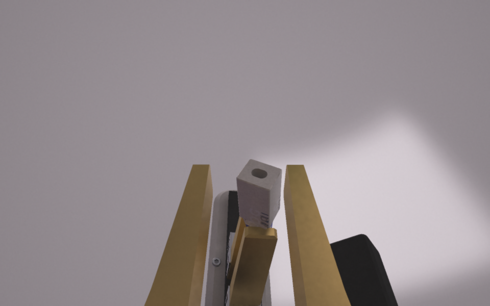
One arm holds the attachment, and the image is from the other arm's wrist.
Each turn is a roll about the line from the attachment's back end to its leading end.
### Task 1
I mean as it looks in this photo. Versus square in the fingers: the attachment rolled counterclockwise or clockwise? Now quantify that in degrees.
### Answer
28° clockwise

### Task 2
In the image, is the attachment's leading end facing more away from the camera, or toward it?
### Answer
toward

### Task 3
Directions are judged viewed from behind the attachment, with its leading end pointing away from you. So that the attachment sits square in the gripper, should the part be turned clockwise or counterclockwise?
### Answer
clockwise

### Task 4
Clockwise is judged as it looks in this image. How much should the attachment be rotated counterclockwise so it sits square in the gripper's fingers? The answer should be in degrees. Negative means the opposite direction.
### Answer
+28
